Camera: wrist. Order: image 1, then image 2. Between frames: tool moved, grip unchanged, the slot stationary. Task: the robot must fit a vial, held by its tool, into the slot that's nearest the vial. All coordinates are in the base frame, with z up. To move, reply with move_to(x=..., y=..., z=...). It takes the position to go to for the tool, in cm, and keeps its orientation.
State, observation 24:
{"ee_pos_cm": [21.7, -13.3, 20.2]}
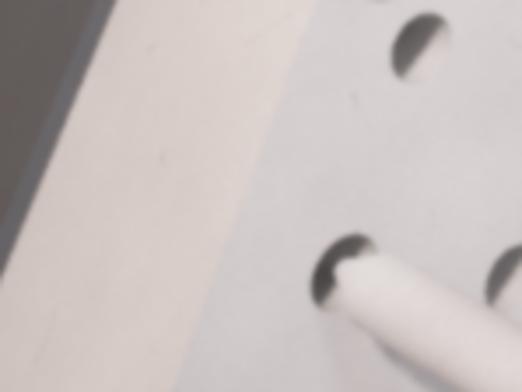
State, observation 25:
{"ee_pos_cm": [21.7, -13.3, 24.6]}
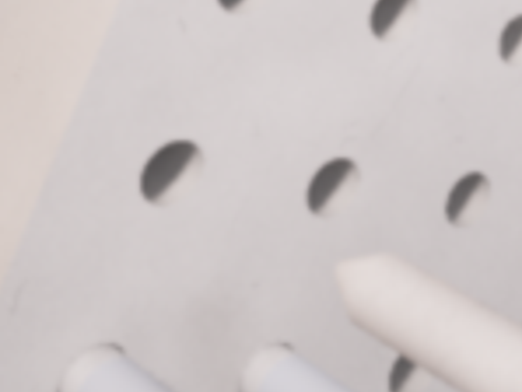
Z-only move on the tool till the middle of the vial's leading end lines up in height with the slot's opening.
move_to(x=21.7, y=-13.3, z=20.2)
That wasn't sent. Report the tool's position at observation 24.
[21.7, -13.3, 20.2]
